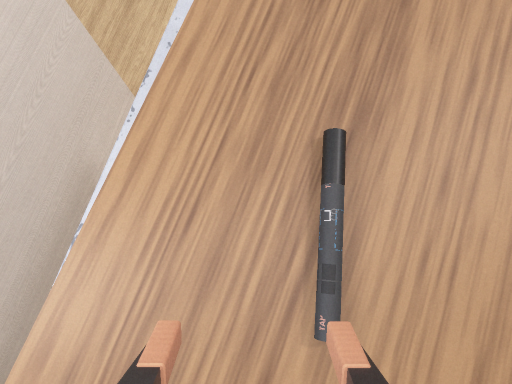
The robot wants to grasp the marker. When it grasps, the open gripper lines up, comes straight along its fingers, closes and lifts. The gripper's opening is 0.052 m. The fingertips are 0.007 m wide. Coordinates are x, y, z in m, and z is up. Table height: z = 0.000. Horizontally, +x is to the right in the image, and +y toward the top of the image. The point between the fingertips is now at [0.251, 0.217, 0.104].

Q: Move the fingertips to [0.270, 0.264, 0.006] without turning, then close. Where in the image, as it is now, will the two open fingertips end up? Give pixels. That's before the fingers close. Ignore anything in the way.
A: [244, 228] and [320, 229]

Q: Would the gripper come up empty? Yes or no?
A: Yes

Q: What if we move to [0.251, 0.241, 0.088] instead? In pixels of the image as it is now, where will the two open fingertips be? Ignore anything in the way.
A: [192, 262] and [315, 263]

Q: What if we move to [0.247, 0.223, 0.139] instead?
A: [138, 333] and [340, 334]

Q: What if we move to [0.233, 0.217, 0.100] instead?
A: [136, 329] and [276, 330]

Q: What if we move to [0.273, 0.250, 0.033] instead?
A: [247, 248] and [335, 248]

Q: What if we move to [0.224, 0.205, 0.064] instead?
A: [143, 340] and [253, 341]

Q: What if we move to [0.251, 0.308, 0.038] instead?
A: [212, 151] and [296, 152]

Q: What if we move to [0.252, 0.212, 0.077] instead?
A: [196, 331] and [315, 331]
